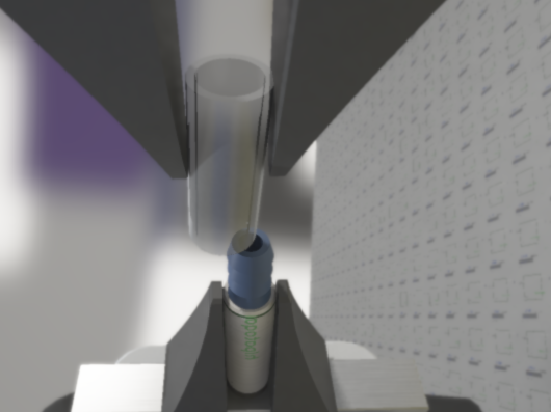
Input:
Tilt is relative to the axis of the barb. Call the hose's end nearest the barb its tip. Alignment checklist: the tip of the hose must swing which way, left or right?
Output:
right
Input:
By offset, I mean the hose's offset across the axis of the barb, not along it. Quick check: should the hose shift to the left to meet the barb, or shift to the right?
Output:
It should shift to the right.
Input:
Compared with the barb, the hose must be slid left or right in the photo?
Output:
Right
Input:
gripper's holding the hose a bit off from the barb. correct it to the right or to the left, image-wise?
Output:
to the right
